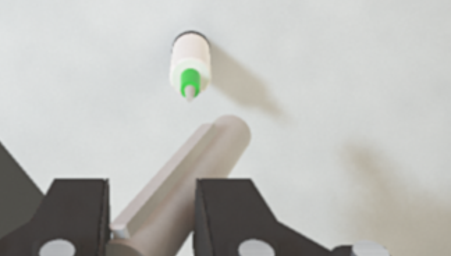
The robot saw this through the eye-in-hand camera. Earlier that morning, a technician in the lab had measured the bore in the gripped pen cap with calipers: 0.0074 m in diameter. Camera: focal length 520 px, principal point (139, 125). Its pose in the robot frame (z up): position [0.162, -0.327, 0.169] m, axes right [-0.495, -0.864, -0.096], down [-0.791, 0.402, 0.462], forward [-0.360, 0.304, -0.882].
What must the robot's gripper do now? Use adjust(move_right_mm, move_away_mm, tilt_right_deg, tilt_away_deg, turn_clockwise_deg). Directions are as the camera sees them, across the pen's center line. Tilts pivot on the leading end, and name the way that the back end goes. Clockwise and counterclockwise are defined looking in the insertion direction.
adjust(-9.8, -1.9, 20, 5, 0)

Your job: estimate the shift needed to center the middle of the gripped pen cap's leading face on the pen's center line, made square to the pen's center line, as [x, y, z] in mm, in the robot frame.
[5.7, 8.3, 0.0]

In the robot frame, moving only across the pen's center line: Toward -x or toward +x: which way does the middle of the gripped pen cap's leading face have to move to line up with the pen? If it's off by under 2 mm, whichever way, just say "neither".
+x

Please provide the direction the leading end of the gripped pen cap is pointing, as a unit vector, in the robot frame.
[-0.22, -0.28, -0.94]

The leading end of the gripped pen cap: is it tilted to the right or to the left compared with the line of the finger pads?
right

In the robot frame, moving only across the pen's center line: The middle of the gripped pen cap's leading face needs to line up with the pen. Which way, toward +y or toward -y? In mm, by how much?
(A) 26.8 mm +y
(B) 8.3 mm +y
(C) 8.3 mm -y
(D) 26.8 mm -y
B
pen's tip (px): (189, 99)
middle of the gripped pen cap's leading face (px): (230, 133)
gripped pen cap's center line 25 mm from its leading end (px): (194, 181)
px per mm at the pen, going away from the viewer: 3.4
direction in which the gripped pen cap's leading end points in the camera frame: [0.44, -0.37, 0.82]
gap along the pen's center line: 16.9 mm
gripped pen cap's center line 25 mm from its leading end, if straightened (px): (238, 193)
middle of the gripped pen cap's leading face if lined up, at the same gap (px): (189, 128)
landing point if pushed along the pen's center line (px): (227, 103)
